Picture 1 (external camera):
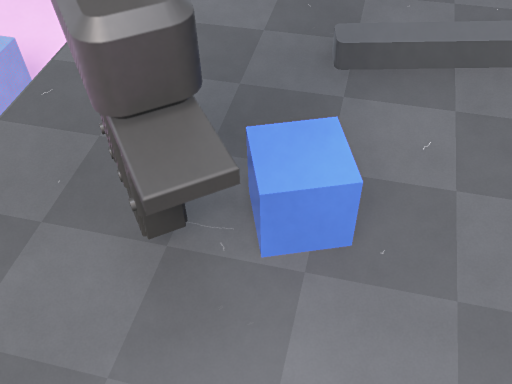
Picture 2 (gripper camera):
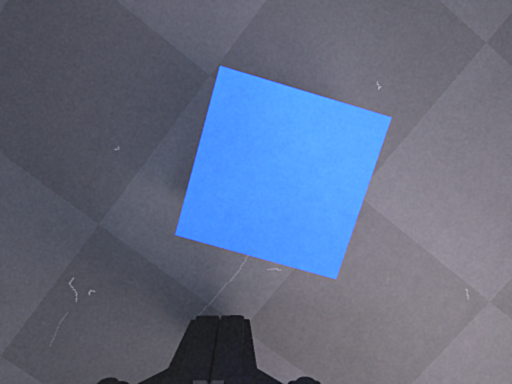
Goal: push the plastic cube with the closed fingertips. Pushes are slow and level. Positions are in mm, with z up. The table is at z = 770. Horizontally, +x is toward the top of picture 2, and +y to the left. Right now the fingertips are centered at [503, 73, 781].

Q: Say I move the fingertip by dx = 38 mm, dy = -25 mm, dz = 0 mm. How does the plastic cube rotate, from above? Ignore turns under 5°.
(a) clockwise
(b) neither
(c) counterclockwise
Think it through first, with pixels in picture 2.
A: The push goes from [220, 343] to [304, 224].
In picture 2, it goes mostly up.
The center of mass is at [275, 167].
The push's line passes right of the center of mass.
Pushing up, right of the center of mass, turns it counterclockwise.
Answer: c

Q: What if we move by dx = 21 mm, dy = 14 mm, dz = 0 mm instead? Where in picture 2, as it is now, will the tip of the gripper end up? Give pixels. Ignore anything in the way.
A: [173, 278]

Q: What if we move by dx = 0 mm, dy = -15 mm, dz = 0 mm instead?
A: [270, 343]

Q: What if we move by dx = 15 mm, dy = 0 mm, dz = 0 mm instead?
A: [219, 296]

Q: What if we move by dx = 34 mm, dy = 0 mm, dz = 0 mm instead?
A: [218, 236]

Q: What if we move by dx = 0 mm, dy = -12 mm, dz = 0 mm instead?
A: [258, 343]
